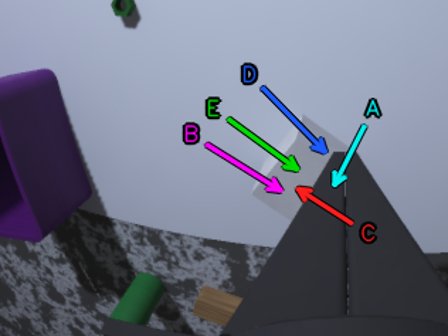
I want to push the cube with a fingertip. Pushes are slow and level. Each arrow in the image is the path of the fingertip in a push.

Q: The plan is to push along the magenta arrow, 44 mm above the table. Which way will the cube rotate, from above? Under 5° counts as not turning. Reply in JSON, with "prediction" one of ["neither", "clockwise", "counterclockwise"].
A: {"prediction": "counterclockwise"}

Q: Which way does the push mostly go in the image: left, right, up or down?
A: right
